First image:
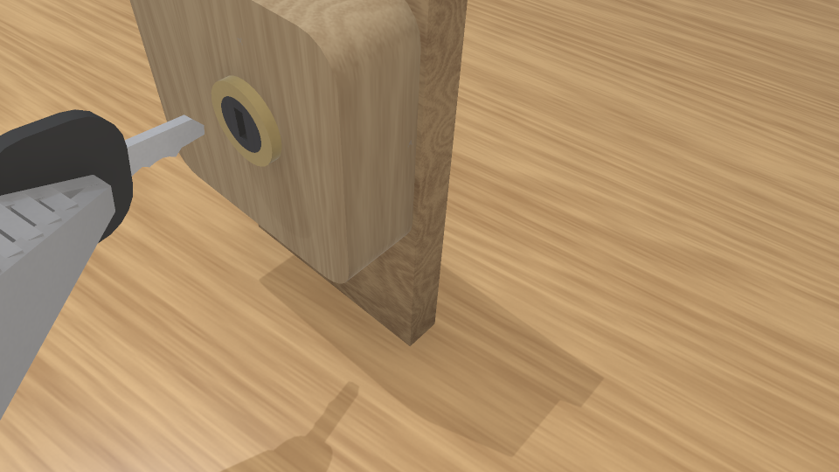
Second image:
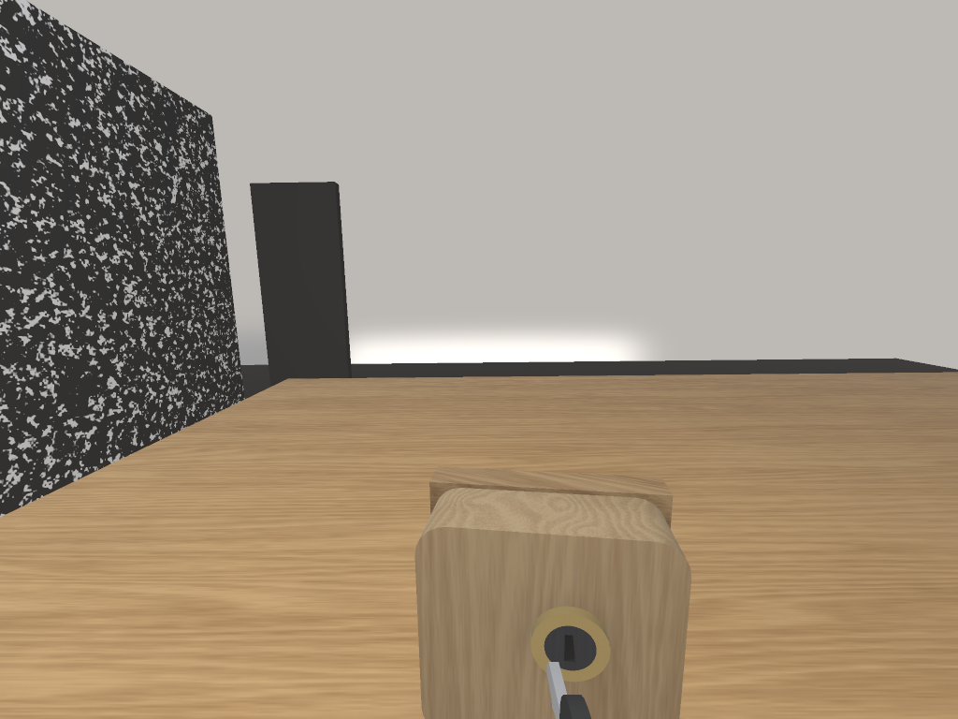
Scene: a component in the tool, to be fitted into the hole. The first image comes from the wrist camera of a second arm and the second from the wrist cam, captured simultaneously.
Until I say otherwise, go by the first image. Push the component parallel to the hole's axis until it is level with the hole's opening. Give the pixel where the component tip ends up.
[226, 113]
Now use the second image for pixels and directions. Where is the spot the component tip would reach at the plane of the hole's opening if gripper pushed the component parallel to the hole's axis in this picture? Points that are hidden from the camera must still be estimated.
[550, 645]
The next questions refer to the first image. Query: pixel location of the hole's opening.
[241, 125]
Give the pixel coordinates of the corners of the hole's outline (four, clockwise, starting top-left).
[233, 107], [242, 112], [248, 142], [240, 136]
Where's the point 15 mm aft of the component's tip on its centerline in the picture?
[142, 153]
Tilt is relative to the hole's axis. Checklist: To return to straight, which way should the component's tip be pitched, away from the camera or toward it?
The tip should be pitched 13° toward the camera.
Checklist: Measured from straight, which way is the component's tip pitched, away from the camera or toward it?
The tip is pitched 13° away from the camera.
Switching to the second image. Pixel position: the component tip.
[551, 668]
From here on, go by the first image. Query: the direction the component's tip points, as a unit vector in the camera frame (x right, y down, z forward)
[0.54, -0.47, 0.70]
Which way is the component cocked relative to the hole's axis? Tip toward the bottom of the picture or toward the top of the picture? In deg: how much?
2 degrees down
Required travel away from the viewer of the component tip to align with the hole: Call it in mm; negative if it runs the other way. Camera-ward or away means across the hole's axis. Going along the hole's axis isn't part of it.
-3.6
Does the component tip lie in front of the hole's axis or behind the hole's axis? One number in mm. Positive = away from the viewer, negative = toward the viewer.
3.6
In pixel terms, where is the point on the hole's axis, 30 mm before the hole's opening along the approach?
[117, 192]
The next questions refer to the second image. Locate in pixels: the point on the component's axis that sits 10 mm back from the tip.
[559, 701]
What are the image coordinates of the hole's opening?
[570, 648]
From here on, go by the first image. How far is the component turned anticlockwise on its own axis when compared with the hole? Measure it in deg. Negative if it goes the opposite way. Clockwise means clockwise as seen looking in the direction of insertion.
0
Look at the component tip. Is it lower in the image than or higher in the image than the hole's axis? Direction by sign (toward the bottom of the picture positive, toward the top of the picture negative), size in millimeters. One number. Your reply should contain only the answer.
-3.6
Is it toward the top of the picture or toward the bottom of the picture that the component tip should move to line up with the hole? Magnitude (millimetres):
3.6 mm down
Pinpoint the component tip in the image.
[200, 127]
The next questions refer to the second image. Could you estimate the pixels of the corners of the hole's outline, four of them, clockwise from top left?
[564, 634], [576, 635], [575, 662], [564, 660]
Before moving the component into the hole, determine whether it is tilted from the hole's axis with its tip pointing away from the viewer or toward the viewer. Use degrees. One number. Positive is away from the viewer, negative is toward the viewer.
10
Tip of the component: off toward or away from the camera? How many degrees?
Away, 10°
